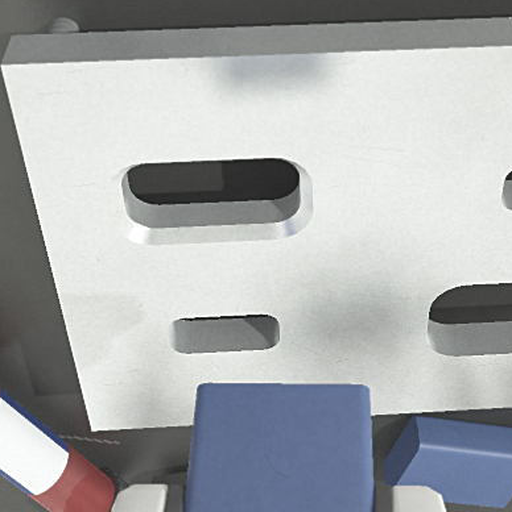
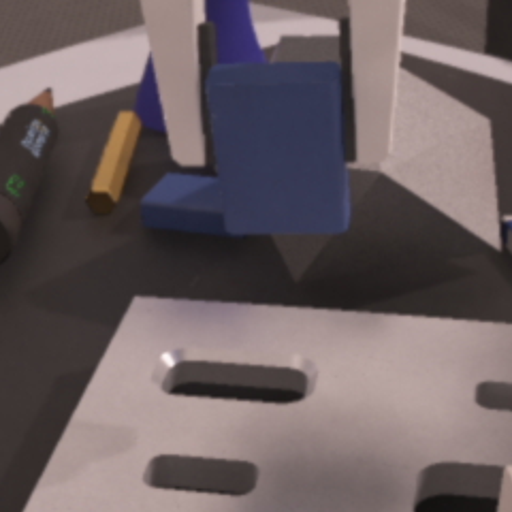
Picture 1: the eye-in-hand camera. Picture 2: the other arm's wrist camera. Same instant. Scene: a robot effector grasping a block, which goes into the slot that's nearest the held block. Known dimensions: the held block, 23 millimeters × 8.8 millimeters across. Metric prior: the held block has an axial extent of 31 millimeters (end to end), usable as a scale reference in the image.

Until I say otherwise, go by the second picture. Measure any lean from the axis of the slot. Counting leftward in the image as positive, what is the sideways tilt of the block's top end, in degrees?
5°

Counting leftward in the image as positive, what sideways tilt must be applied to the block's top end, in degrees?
-5°

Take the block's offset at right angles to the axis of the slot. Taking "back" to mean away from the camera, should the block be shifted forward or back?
back

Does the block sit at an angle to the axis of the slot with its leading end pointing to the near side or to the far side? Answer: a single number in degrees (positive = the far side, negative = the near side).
8

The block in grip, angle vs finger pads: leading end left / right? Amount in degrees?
0°

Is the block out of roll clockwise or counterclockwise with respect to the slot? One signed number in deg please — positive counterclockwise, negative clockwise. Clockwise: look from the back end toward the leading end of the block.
0
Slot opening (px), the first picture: (212, 202)
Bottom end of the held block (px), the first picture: (283, 398)
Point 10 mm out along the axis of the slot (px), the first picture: (209, 249)
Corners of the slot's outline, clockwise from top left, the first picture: (116, 173), (300, 165), (301, 230), (127, 238)
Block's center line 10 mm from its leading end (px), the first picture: (281, 476)
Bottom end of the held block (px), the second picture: (287, 220)
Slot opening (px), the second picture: (234, 374)
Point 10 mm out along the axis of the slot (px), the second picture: (234, 331)
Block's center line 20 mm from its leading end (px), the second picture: (278, 126)
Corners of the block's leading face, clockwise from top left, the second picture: (231, 208), (350, 208), (346, 233), (223, 233)
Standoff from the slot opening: 35 mm
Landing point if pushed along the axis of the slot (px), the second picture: (287, 381)
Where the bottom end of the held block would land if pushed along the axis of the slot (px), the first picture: (277, 204)

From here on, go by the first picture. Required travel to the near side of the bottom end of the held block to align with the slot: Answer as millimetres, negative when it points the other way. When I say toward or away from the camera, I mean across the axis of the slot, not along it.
0

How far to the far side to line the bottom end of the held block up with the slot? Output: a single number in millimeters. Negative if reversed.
0
